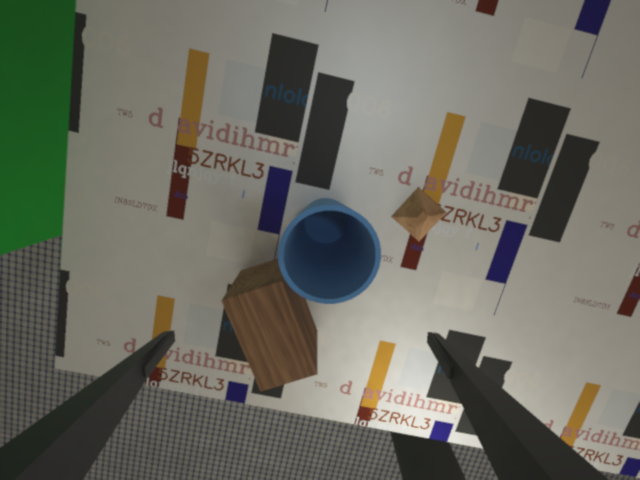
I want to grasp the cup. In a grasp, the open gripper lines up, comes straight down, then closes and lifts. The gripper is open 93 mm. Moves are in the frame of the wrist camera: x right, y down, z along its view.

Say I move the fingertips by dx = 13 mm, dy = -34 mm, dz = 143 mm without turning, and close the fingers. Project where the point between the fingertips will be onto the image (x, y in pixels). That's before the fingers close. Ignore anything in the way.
(327, 242)

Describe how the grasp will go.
It's held firmly, and lifts cleanly.

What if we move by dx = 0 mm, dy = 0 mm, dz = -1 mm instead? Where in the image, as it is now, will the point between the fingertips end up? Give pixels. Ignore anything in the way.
(301, 336)

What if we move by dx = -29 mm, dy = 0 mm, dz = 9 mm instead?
(229, 330)
